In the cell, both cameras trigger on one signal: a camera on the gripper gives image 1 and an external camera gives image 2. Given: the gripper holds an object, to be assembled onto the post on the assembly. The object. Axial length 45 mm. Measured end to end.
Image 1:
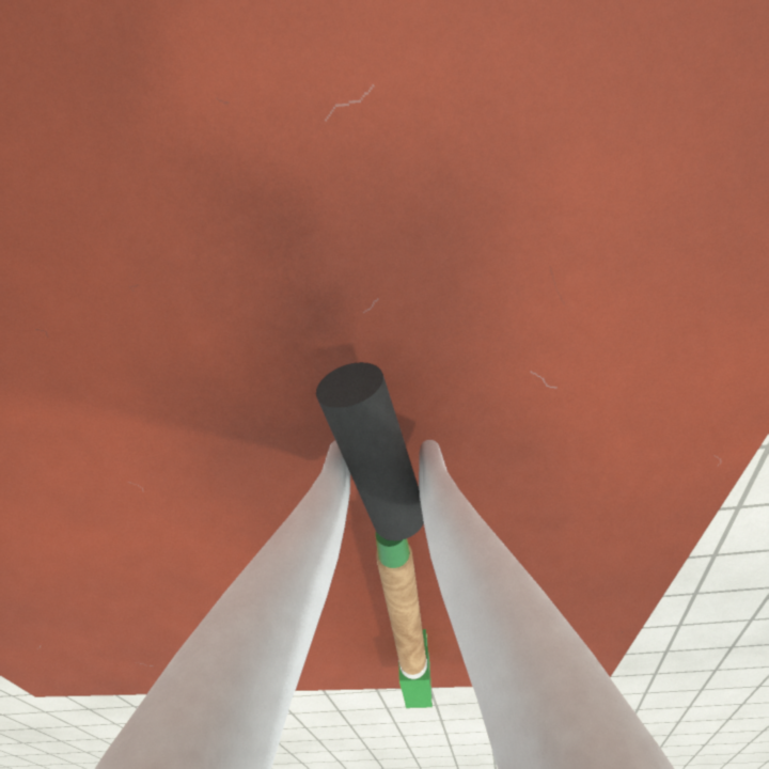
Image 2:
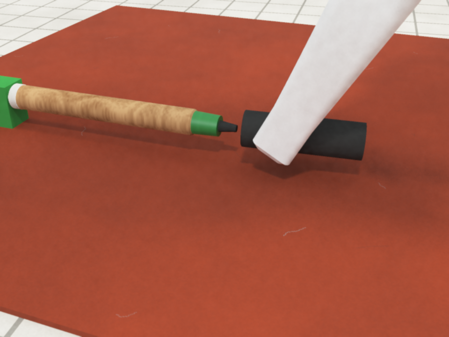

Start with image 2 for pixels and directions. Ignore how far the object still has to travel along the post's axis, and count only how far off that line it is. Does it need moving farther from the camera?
Yes.
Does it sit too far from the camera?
No.
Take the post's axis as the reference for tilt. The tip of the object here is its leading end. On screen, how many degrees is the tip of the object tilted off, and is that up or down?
2°, down
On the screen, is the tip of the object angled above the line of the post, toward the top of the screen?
No
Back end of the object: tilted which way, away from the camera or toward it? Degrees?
Away from the camera, 8°
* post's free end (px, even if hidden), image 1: (387, 518)
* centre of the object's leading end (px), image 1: (399, 517)
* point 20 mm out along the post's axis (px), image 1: (379, 470)
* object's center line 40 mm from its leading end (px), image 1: (356, 403)
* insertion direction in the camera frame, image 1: [0.11, 0.76, 0.64]
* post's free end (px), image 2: (236, 128)
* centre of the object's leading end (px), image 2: (243, 128)
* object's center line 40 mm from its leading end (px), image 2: (349, 140)
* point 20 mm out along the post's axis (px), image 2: (286, 135)
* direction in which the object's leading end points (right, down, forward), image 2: [-0.98, -0.12, 0.14]
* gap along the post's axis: 3.7 mm
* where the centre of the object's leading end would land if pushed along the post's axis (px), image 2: (234, 126)
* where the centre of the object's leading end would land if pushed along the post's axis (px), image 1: (400, 525)
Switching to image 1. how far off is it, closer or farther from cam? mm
closer, 2.8 mm
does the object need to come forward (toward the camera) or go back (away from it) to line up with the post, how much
back, 2.8 mm
